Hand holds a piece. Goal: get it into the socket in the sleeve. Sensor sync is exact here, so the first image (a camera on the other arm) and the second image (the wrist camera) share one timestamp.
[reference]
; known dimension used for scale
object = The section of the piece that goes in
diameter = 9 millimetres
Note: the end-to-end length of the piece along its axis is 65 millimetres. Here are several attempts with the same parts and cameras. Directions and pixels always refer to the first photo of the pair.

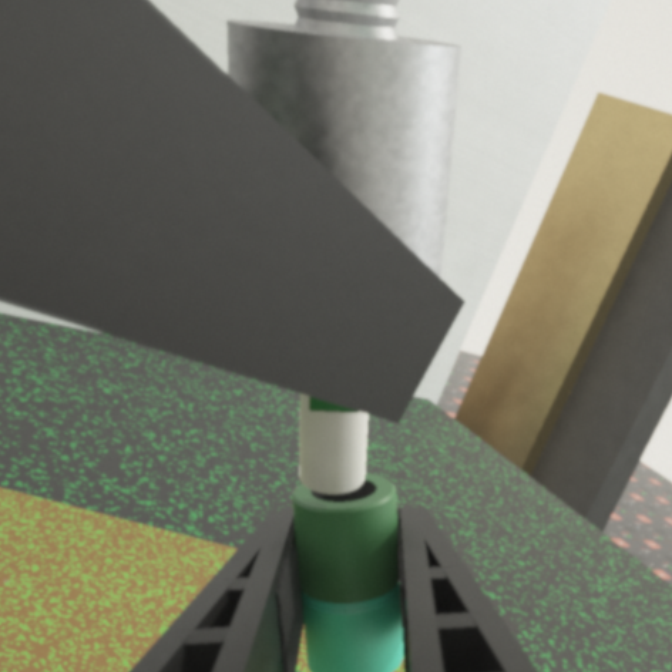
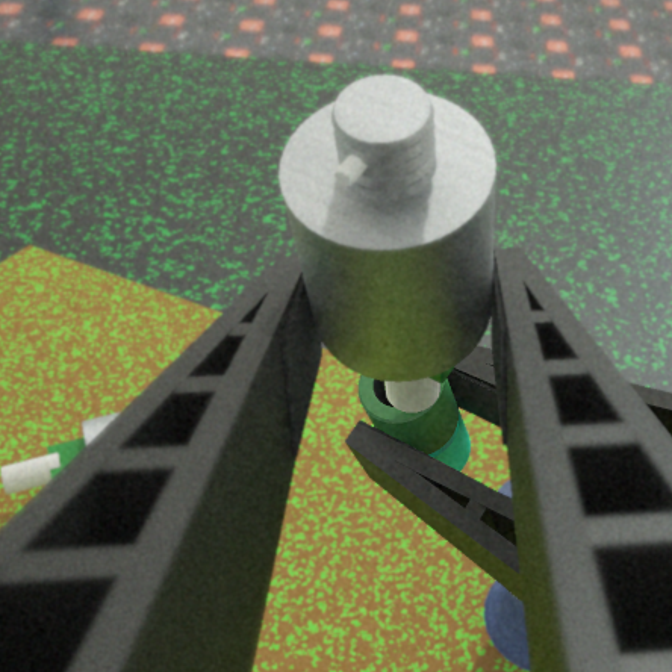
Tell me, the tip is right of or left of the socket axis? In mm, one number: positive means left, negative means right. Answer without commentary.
+2
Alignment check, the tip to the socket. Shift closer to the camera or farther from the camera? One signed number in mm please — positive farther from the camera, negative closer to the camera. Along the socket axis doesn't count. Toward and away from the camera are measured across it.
+4
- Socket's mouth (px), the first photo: [344, 489]
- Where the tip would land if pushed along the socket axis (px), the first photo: [333, 501]

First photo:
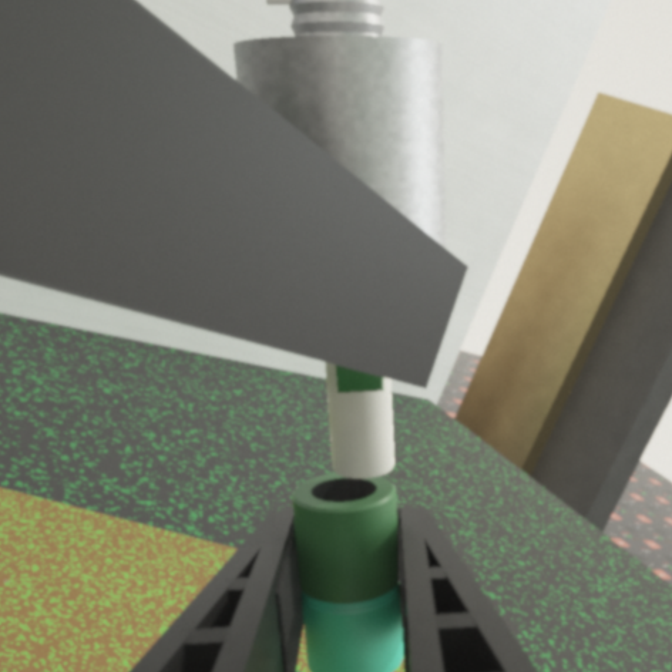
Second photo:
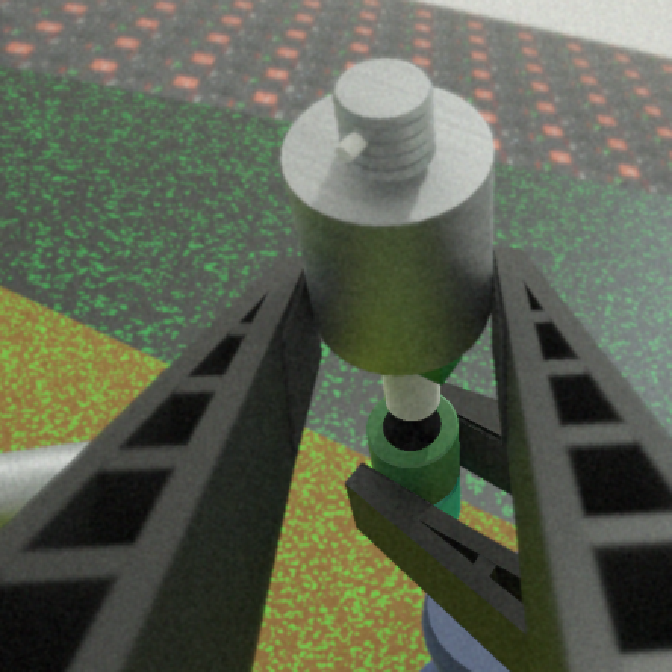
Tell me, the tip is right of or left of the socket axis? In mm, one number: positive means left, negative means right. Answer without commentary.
-3
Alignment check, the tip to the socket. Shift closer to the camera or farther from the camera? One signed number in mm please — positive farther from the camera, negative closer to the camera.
-2
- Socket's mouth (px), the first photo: [344, 489]
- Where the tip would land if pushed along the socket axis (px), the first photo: [364, 484]

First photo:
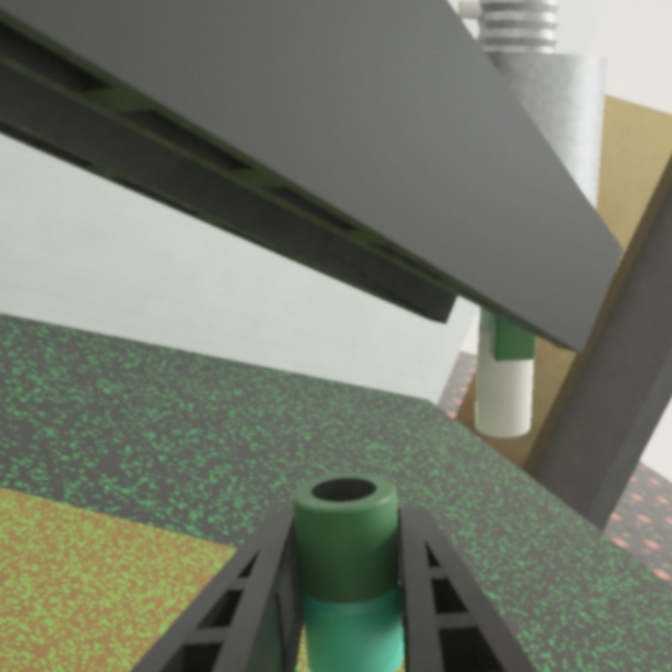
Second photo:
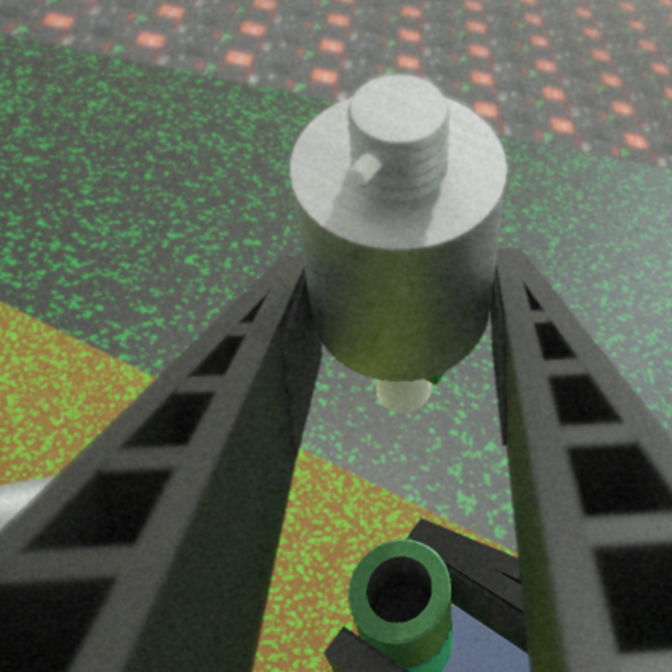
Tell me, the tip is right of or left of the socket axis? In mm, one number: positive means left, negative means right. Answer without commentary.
-25
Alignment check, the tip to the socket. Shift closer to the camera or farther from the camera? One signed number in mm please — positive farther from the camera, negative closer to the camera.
-19
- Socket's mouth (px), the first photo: [344, 489]
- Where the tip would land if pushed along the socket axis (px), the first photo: [502, 441]
